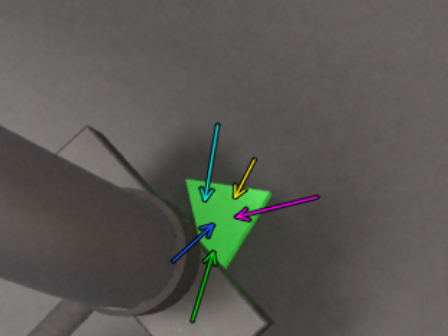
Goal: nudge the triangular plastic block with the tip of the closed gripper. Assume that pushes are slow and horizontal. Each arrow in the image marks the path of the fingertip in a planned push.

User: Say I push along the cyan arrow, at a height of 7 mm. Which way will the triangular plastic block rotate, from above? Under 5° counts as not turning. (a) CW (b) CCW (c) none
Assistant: b
